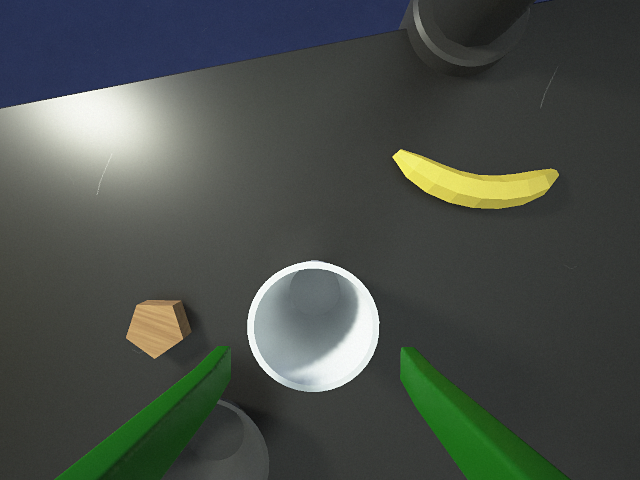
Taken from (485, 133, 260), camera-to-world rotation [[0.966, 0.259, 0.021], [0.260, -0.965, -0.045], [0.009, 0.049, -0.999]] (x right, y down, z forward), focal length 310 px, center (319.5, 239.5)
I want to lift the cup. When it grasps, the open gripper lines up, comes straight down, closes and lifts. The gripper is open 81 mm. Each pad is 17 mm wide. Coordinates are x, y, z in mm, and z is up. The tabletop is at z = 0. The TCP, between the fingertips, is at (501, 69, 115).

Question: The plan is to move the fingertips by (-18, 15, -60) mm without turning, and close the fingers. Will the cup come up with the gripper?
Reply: No.

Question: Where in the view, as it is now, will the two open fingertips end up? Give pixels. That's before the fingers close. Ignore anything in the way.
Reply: (235, 295) and (356, 296)

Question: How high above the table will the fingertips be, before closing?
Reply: 55 mm

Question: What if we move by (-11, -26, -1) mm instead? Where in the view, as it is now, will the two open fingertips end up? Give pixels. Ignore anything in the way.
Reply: (196, 406) and (363, 407)

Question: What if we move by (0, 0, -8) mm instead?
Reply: (235, 355) and (396, 356)

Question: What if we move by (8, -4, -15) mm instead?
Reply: (252, 361) and (406, 362)

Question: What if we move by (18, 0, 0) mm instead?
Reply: (267, 372) and (436, 373)

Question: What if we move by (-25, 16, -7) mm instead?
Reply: (194, 313) and (358, 314)

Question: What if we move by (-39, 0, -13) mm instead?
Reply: (163, 333) and (320, 333)

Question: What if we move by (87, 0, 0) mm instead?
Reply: (407, 408) and (573, 409)

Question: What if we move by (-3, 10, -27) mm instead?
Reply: (244, 322) and (387, 323)
